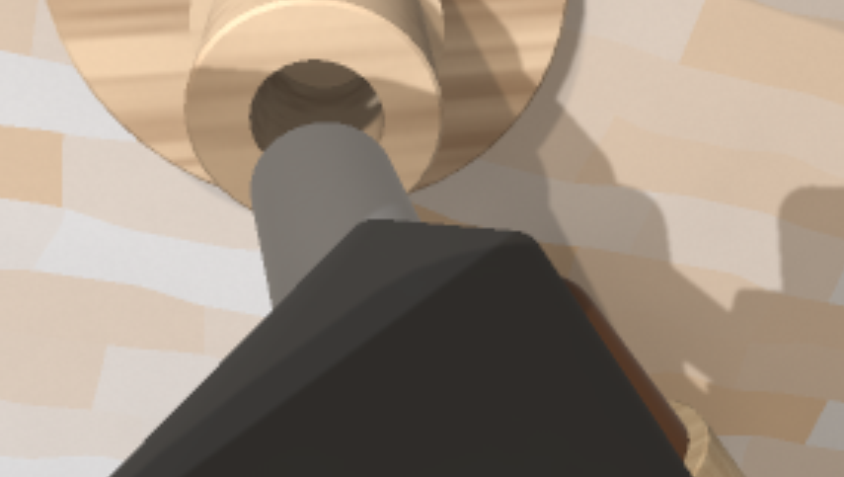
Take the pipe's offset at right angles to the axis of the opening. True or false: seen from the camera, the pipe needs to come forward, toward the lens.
True
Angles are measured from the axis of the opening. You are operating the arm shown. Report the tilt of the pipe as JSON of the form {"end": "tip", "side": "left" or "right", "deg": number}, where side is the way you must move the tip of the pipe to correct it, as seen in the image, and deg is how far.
{"end": "tip", "side": "right", "deg": 8}
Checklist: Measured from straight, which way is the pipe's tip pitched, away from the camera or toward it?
The tip is pitched 4° away from the camera.
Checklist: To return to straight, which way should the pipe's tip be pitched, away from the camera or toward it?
The tip should be pitched 4° toward the camera.
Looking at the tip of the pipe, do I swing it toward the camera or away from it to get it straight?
Toward
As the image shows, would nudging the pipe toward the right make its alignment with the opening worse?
Yes
